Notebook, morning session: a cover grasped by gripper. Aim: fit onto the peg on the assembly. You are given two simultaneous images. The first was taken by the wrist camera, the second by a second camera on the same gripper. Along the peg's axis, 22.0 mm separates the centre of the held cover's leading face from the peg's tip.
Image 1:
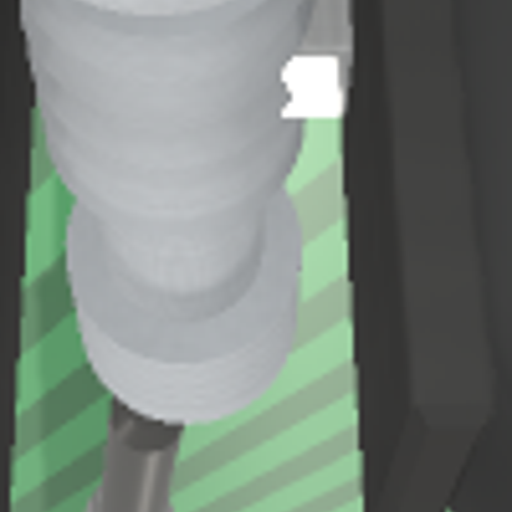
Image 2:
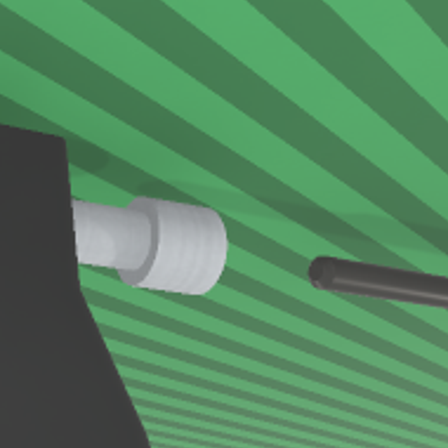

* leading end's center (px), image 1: (188, 312)
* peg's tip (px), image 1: (148, 407)
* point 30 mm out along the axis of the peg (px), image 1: (173, 256)
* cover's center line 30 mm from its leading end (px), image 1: (171, 64)
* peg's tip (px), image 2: (315, 271)
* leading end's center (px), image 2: (201, 251)
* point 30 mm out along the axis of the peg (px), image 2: (147, 243)
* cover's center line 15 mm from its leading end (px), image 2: (103, 235)
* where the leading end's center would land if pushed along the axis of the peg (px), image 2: (322, 271)
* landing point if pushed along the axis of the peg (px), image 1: (167, 413)

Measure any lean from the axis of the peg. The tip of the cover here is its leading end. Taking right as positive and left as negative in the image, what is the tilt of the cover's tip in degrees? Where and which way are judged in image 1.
5°

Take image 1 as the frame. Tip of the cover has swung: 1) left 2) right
2

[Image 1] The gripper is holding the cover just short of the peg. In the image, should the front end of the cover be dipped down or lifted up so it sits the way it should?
up

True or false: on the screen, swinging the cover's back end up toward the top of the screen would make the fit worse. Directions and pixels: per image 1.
True
